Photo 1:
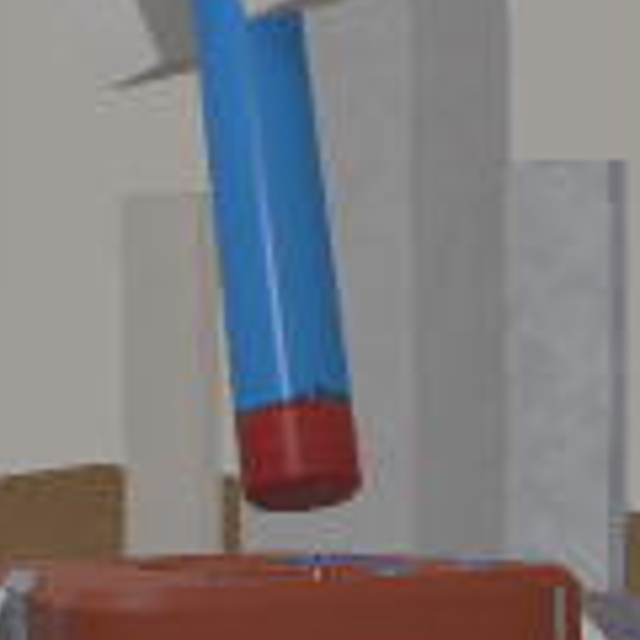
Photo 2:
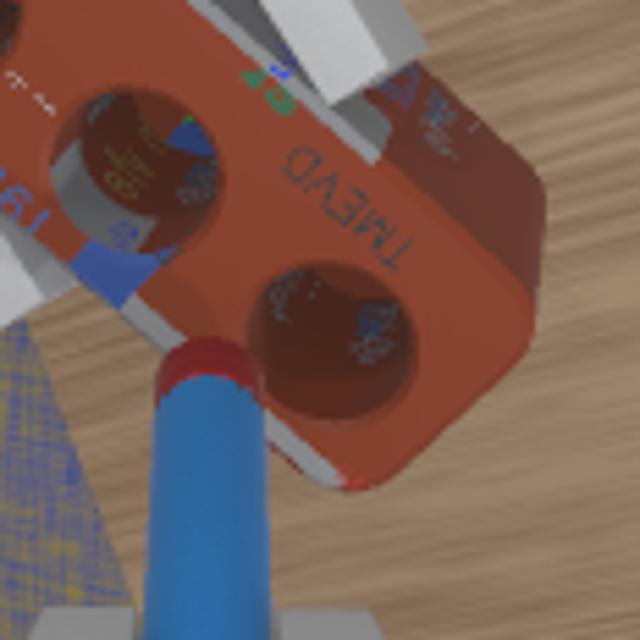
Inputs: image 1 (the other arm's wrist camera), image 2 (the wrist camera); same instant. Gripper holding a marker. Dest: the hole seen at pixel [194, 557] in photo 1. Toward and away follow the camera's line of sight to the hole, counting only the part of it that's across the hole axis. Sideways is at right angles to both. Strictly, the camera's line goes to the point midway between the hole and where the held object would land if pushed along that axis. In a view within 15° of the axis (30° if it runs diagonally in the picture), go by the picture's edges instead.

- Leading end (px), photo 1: [303, 499]
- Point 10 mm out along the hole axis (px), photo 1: [191, 470]
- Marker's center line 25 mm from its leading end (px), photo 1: [279, 288]
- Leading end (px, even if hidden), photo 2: [209, 378]
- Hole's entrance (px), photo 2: [326, 347]
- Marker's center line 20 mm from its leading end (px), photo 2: [208, 475]
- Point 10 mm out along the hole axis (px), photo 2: [314, 381]
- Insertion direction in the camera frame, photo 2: [0.19, -0.43, 0.88]
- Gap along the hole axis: 6 mm
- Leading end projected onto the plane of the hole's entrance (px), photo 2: [219, 358]
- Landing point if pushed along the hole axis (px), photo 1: [305, 554]
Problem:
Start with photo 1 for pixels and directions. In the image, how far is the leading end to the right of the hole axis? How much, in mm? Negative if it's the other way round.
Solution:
12
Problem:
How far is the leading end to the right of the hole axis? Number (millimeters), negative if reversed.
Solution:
12
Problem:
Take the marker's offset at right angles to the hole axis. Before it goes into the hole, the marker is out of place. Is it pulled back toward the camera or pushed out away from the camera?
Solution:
Pulled back
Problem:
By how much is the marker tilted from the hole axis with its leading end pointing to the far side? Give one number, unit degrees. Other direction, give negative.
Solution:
-14
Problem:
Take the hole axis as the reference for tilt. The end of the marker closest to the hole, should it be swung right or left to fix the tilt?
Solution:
It should be swung left.
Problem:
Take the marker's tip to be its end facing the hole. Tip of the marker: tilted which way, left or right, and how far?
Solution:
4° to the right
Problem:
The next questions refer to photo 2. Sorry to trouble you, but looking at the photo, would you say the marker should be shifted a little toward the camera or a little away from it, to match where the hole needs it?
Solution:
toward
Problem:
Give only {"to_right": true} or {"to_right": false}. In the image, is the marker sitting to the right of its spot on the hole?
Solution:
{"to_right": false}
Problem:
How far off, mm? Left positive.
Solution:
12 mm
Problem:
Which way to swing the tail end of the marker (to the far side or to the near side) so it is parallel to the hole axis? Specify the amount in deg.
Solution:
4° to the near side
